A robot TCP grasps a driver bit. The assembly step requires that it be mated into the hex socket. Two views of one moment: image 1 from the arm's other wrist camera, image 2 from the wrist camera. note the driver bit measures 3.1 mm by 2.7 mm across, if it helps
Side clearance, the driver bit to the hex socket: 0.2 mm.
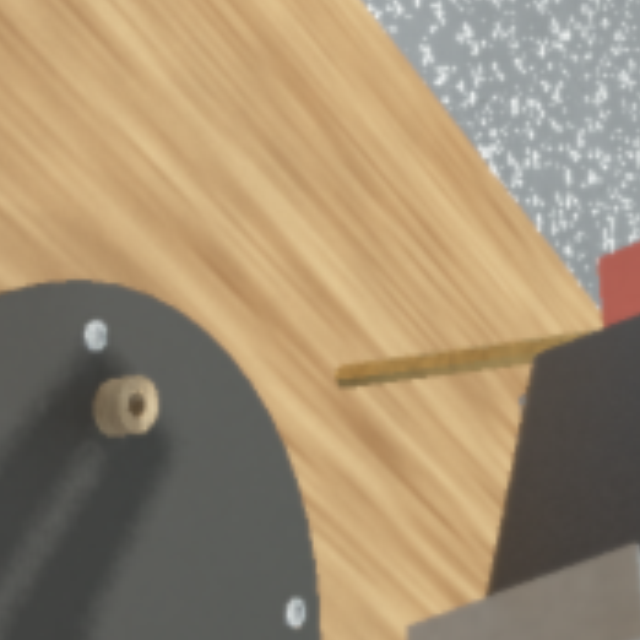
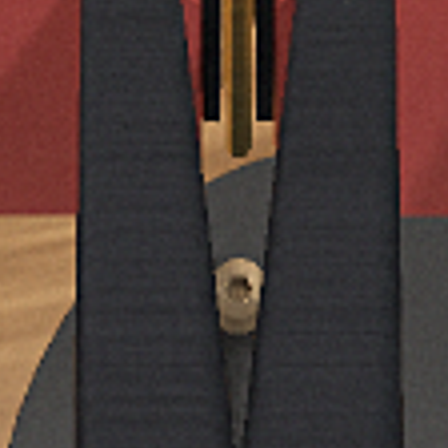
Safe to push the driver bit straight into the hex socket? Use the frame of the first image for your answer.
Yes. It's lined up and straight, so slide it straight in.
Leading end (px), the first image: [340, 376]
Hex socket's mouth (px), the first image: [138, 404]
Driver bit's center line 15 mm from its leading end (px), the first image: [439, 363]
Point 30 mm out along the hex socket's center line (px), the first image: [312, 380]
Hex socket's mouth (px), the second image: [238, 287]
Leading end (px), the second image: [238, 147]
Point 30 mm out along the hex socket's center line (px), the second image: [238, 167]
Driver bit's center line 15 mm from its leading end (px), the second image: [238, 76]
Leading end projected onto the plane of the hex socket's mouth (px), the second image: [238, 287]
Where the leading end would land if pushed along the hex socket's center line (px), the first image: [138, 404]
